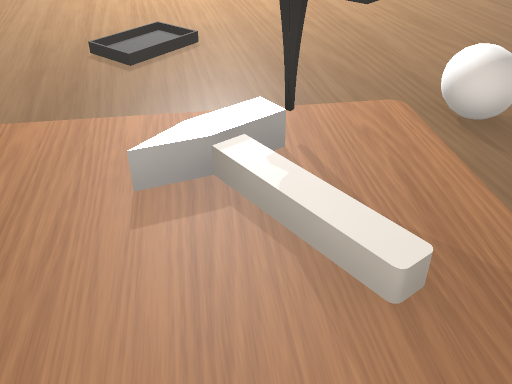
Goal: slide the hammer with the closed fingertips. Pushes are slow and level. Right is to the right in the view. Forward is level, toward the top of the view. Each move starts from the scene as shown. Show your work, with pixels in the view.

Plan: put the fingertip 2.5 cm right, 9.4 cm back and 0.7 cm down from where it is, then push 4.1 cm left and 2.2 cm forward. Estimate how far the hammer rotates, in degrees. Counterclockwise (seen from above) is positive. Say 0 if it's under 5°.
Center of mass: [227, 144]
Path: [341, 190] to [269, 170]
Looking along the push, its line passes 1.3 cm left of the center of mass.
Pushing on the left turns it clockwise.
Answer: -9

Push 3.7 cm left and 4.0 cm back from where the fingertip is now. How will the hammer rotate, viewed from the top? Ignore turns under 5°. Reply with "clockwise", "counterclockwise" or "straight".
Center of mass: [227, 144]
Path: [289, 109] to [235, 135]
Looking along the push, its line passes 0.2 cm left of the center of mass.
That leaves almost no lever to turn it.
Answer: straight

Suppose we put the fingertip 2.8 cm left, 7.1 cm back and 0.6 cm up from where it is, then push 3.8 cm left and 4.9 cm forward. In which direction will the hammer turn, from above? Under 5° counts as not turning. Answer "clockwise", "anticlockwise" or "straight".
Center of mass: [227, 144]
Path: [249, 150] to [194, 116]
Looking along the push, its line passes 0.5 cm left of the center of mass.
Pushing on the left turns it clockwise.
Answer: clockwise

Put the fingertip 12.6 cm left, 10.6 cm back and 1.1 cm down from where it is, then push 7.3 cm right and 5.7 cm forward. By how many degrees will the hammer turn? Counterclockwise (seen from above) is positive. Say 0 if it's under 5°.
Center of mass: [227, 144]
Path: [72, 208] to [210, 156]
Looking along the push, its line passes 0.2 cm left of the center of mass.
The fingertip meets that side 74° from head-on, so it slides along it, and the force ends up left of the center of mass.
That turns it clockwise.
Answer: -15

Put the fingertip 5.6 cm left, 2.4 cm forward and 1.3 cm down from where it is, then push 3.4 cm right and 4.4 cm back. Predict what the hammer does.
Center of mass: [227, 144]
Path: [214, 112] to [259, 139]
Looking along the push, its line passes 3.1 cm left of the center of mass.
Pushing on the left turns it clockwise.
Answer: It slides, and turns clockwise by about 20° (seen from above).
